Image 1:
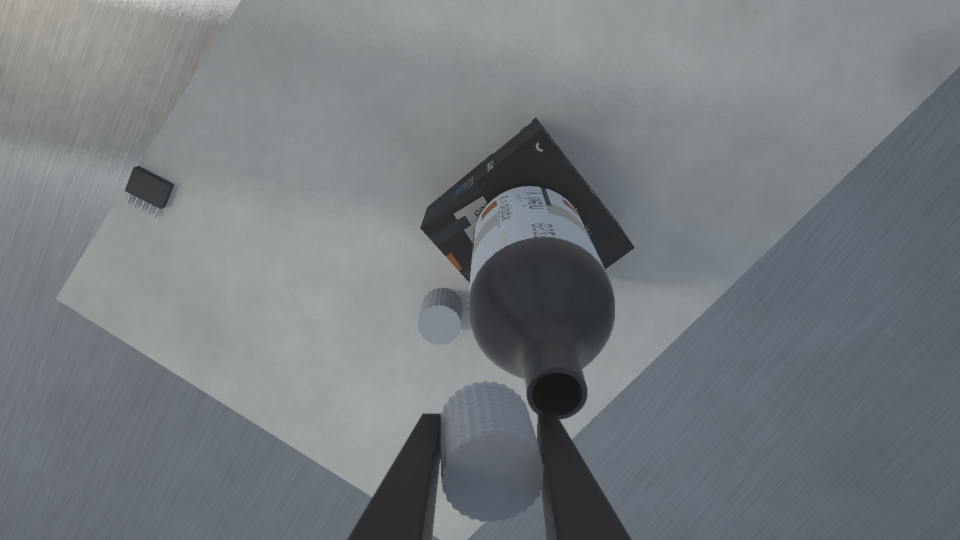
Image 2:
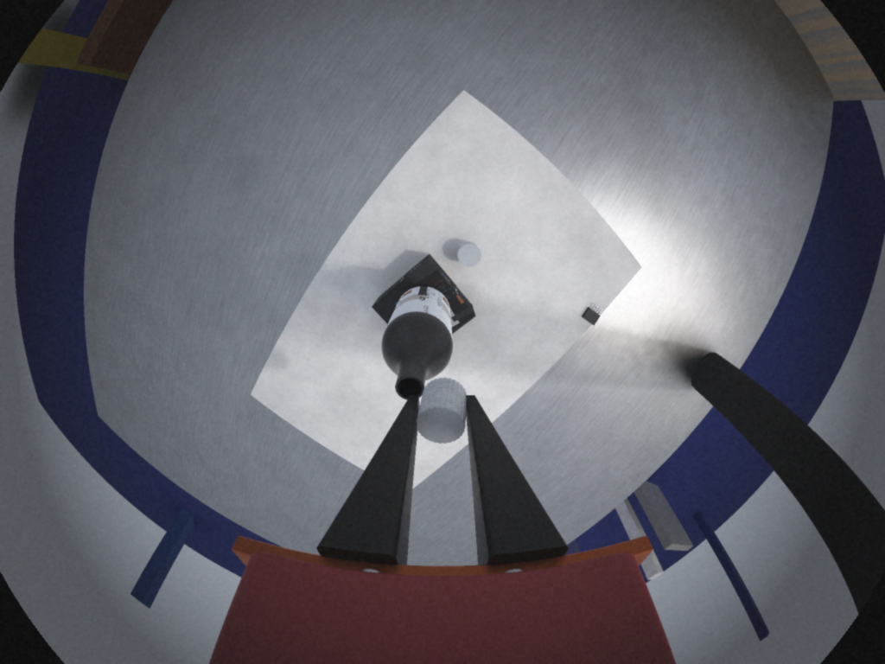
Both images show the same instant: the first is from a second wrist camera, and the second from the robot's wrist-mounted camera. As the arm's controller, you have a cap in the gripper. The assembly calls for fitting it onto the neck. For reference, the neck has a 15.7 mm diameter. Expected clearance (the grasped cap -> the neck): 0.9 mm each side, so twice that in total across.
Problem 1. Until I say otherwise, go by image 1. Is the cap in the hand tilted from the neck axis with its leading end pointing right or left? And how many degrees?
6 deg left

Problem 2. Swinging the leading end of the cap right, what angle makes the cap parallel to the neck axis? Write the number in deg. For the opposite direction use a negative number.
6

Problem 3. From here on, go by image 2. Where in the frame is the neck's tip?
(409,388)

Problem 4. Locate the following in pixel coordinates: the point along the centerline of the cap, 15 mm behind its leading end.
(442,414)

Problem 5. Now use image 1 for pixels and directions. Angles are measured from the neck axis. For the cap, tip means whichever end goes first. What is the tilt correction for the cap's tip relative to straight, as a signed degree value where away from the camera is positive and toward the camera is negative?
-3°

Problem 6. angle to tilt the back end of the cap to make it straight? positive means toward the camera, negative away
-3°

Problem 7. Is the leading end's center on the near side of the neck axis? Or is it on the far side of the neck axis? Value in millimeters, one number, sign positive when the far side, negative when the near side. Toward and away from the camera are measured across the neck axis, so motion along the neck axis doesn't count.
0.1

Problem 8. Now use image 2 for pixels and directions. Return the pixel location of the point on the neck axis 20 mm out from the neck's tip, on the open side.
(405,410)

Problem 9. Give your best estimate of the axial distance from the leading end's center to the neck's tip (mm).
9.3

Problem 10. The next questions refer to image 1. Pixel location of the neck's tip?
(557,394)

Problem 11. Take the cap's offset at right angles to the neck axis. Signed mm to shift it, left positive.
-18.7 mm

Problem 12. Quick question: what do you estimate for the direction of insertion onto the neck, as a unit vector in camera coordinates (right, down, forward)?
[0.00, -0.37, 0.93]

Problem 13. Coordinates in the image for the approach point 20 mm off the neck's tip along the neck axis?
(566,441)

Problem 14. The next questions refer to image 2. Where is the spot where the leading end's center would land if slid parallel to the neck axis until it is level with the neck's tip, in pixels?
(444,385)

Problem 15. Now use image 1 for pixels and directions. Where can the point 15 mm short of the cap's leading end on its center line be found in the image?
(490,456)

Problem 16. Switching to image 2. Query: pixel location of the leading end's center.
(444,395)

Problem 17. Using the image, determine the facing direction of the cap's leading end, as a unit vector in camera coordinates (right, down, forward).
[0.09, -0.42, 0.90]

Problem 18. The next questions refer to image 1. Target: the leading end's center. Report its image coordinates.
(484,421)

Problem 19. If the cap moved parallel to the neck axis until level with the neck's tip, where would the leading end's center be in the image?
(484,400)

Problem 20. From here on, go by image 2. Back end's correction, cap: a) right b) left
a

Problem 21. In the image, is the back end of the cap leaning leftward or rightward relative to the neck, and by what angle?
Leftward, 5°
